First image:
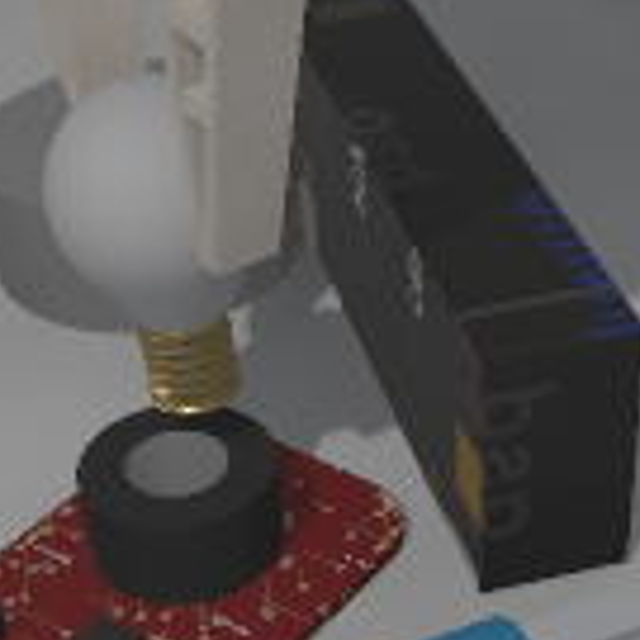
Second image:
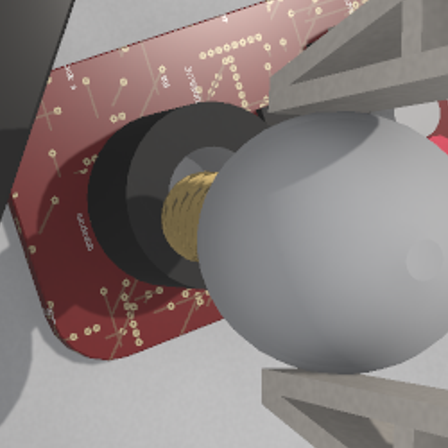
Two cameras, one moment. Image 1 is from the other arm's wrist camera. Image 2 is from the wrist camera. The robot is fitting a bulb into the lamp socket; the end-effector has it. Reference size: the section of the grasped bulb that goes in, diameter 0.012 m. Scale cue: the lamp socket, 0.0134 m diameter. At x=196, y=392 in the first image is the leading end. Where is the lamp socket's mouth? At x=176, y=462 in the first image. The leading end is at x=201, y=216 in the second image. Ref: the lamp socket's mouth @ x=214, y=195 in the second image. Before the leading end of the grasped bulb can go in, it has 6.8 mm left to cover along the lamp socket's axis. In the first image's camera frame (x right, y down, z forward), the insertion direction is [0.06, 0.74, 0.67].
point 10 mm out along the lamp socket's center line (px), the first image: x=166, y=400
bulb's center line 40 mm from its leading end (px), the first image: x=139, y=89
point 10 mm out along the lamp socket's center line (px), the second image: x=255, y=192
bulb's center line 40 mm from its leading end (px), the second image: x=417, y=258
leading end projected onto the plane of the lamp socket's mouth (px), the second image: x=176, y=217
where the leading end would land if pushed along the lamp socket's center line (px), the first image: x=202, y=434
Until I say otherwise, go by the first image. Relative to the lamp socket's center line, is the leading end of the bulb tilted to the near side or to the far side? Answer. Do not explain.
near side
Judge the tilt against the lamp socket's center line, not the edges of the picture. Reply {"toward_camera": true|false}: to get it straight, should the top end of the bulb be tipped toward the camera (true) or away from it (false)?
{"toward_camera": true}
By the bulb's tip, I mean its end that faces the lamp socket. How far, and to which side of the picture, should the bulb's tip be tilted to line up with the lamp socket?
2.1° to the left
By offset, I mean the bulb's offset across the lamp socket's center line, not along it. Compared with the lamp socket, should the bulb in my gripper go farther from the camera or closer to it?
It should go closer to the camera.
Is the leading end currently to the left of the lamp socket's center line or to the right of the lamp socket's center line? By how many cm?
right, 0.39 cm
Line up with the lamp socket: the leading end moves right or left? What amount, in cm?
left, 0.39 cm
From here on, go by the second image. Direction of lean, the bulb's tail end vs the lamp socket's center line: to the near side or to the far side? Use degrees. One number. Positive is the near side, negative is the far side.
+1.3
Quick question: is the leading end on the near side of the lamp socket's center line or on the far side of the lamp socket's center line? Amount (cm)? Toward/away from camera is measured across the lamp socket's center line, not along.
near side, 0.59 cm
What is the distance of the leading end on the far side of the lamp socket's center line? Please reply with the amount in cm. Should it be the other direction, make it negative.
-0.59
